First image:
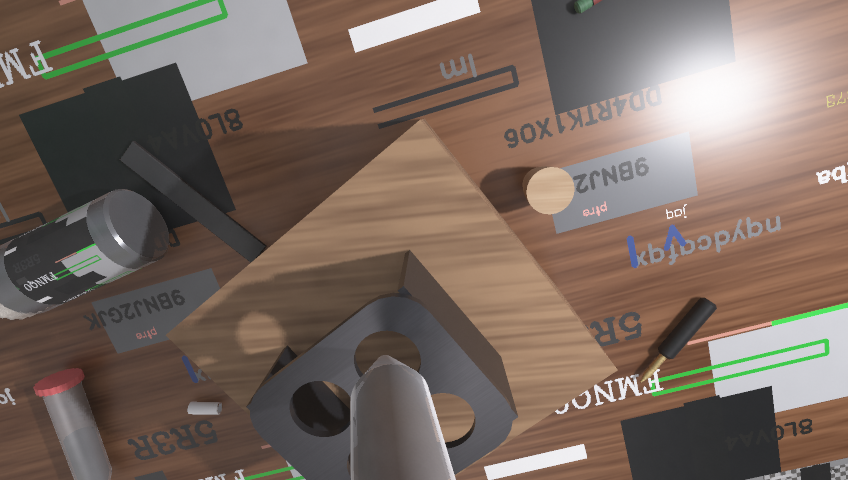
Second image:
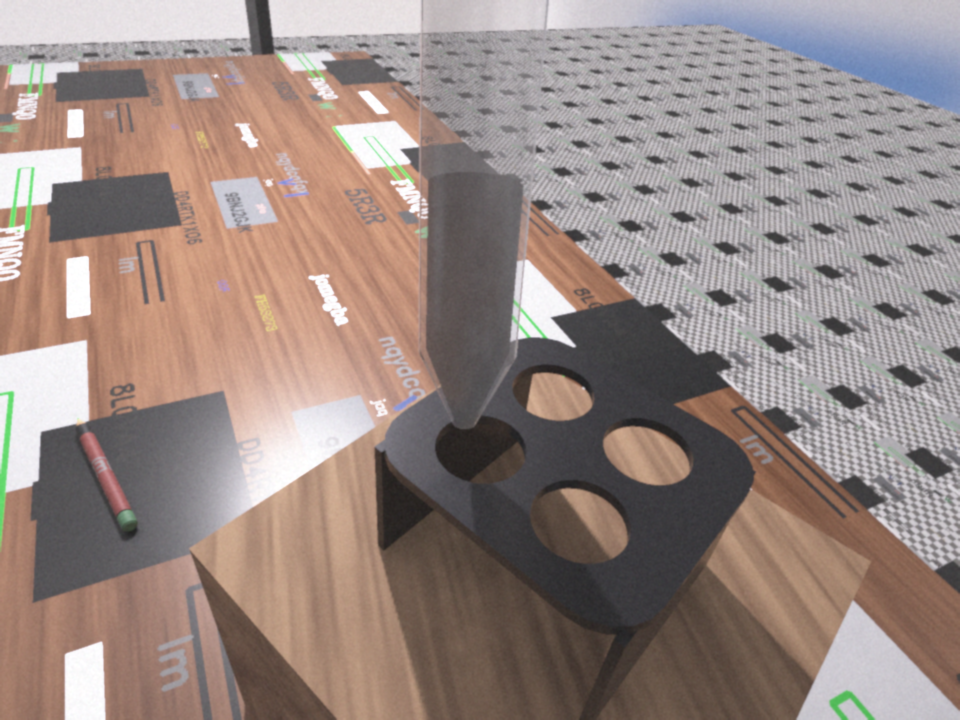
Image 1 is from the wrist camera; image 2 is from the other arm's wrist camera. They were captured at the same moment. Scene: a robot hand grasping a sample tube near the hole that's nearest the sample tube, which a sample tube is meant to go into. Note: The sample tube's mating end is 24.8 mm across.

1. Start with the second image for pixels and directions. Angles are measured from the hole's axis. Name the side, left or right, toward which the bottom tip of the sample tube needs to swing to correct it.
left
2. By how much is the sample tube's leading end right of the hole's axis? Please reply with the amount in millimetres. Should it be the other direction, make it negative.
-5
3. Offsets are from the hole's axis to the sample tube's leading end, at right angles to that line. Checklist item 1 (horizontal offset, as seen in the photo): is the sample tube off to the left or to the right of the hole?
Left
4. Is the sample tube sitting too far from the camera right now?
No
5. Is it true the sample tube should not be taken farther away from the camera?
No
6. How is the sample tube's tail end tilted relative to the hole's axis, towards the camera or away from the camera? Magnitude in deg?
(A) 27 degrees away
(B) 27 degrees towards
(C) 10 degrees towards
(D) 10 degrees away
D
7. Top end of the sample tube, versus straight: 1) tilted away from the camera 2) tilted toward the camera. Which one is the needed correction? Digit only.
2
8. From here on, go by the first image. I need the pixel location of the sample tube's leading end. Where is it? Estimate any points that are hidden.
[384, 362]
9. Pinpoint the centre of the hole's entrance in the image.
[387, 361]
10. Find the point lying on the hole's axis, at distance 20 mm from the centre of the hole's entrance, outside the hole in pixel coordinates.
[381, 391]
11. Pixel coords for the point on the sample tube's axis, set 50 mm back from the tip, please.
[400, 464]
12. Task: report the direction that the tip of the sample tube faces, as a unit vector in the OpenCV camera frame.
[-0.16, -0.26, 0.95]
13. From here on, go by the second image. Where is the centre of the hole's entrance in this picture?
[480, 447]
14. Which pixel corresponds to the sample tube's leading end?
[464, 422]
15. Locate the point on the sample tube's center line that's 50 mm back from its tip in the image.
[472, 244]
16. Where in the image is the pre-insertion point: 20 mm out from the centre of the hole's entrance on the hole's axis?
[487, 395]
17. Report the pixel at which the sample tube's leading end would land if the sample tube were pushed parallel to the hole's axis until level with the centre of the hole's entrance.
[461, 448]
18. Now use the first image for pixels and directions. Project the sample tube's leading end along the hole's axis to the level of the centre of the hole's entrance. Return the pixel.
[387, 348]
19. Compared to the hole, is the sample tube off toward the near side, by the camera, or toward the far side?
Toward the near side, 5 mm.
